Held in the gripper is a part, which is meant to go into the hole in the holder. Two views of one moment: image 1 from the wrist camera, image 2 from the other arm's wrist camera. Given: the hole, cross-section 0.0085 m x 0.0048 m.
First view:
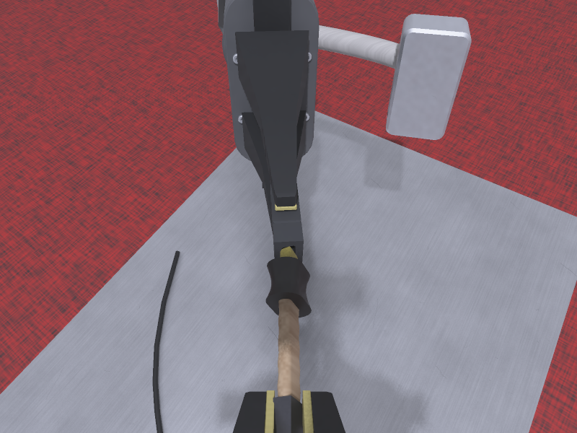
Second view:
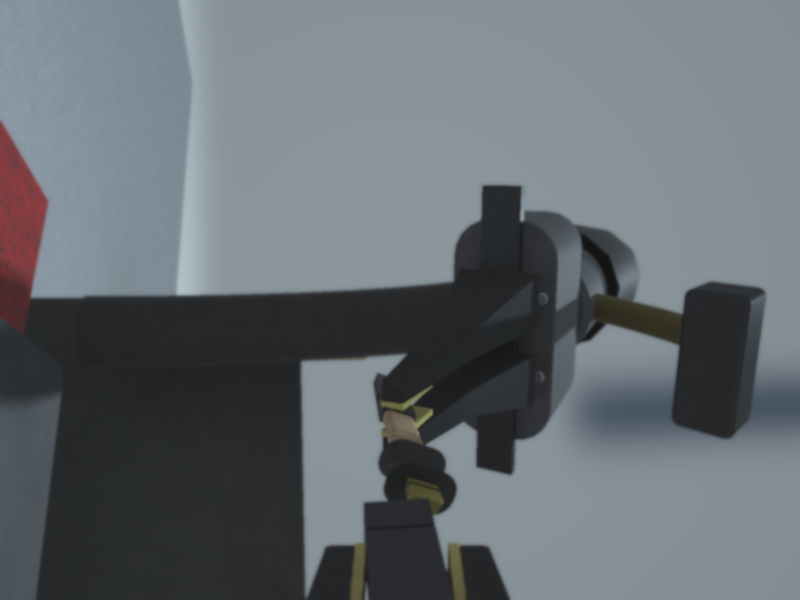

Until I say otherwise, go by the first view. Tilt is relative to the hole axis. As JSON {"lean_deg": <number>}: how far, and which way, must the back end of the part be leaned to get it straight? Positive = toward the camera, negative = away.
{"lean_deg": 2}
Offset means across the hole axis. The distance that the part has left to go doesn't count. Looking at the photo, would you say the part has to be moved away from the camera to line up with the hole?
Yes
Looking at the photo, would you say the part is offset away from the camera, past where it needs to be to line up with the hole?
No
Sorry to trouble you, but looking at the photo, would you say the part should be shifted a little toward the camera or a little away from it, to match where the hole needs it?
away
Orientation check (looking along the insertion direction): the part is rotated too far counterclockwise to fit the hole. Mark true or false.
True
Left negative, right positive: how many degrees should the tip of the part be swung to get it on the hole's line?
-4°
